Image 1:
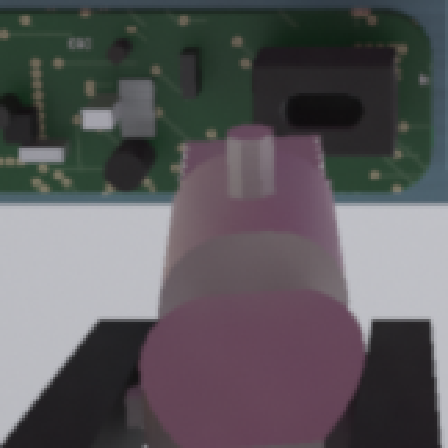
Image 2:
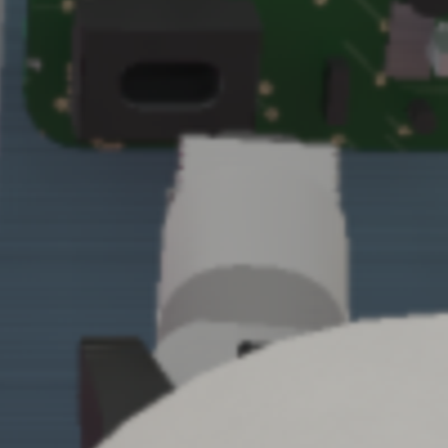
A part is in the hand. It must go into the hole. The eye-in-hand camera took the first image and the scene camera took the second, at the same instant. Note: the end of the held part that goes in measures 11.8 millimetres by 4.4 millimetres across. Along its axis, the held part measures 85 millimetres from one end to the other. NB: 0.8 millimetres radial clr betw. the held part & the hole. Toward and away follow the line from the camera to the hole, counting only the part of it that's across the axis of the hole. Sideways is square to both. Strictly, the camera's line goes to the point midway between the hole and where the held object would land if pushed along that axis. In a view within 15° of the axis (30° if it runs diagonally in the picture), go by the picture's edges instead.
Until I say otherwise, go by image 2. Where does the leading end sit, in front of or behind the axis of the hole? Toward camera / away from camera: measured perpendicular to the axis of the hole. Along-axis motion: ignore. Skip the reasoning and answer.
Behind
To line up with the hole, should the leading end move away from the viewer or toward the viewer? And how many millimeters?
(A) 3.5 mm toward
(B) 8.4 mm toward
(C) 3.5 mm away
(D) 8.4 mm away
A
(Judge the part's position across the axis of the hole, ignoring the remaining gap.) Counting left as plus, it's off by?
-7.8 mm
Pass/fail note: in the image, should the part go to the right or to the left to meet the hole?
To the left
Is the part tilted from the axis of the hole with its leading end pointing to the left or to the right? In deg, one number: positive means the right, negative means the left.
9
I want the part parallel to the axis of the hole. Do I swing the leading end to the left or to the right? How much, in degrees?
Left, 9 degrees
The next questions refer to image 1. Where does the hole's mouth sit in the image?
[323, 111]
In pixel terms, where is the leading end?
[253, 150]
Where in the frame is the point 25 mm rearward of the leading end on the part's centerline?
[253, 214]
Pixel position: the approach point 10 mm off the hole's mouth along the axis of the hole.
[316, 132]
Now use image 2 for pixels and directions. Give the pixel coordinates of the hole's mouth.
[170, 85]
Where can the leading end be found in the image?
[257, 148]
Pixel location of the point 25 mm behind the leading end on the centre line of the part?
[255, 234]
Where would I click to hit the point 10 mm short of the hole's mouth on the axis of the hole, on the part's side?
[180, 116]
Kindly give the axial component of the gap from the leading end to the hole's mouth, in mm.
19.3 mm
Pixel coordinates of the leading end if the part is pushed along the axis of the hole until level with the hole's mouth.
[234, 88]
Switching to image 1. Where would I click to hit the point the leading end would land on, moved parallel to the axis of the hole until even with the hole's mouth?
[271, 109]
